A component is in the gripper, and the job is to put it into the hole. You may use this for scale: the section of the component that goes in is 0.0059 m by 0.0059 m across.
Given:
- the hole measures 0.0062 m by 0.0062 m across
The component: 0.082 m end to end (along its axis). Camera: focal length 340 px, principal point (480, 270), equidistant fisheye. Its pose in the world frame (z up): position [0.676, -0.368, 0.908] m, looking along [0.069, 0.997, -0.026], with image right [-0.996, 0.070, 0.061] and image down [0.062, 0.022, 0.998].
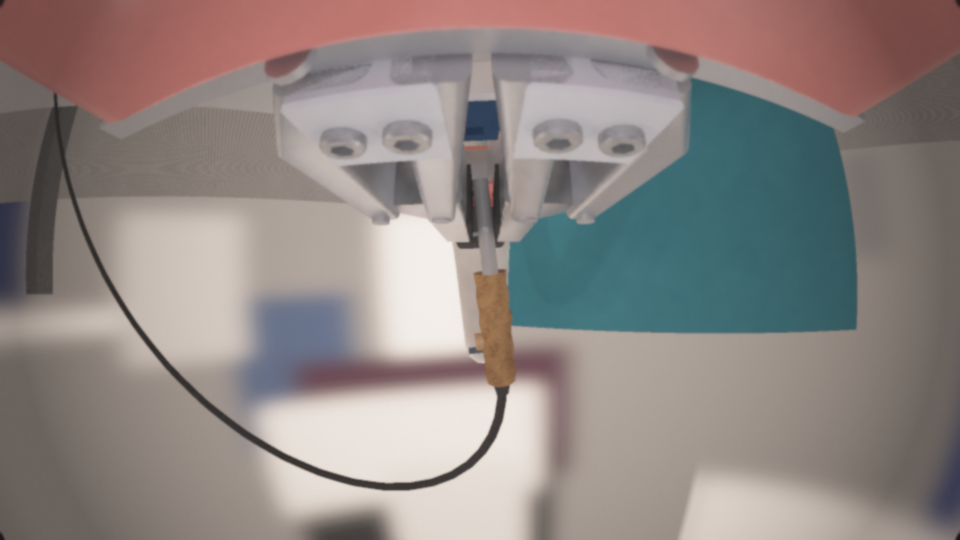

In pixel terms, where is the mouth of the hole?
(474, 131)
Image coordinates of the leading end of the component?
(477, 164)
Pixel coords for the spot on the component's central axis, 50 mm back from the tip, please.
(493, 301)
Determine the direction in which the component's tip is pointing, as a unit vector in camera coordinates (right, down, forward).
[-0.11, -0.99, -0.12]
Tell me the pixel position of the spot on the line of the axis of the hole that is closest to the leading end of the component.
(475, 152)
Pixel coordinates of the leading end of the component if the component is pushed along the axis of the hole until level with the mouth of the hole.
(477, 144)
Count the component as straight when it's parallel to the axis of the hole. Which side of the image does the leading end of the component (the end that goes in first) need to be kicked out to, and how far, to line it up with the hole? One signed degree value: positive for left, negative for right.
-4°
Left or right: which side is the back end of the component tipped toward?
Right
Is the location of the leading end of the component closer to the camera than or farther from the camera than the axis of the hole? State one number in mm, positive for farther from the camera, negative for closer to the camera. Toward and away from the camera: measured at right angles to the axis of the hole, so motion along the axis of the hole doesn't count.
12
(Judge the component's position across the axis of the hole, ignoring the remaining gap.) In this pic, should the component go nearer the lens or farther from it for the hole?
Nearer
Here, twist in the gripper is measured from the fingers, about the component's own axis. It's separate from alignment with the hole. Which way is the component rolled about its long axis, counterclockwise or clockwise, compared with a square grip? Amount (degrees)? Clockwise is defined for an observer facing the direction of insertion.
Can't tell exactly from this view: somewhere between 20° clockwise and 9° counterclockwise. I'd look again from closer, or from another side.
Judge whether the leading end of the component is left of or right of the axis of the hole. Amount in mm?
Right, 1 mm
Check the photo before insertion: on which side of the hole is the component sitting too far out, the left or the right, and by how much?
The right, 1 mm
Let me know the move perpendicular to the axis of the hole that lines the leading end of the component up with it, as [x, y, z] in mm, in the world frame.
[-0.1, -11.7, -0.1]
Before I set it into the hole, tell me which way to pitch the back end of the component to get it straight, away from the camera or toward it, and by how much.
Toward the camera by 9°
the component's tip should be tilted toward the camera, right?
no
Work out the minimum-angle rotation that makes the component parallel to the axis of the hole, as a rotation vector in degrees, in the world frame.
[9, 4, 0]
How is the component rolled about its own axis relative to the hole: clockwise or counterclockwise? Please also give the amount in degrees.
Hard to tell from this view: somewhere between 4° clockwise and 25° counterclockwise. I'd look again from closer, or from another side.
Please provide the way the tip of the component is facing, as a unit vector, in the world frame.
[0.04, -0.14, -0.99]
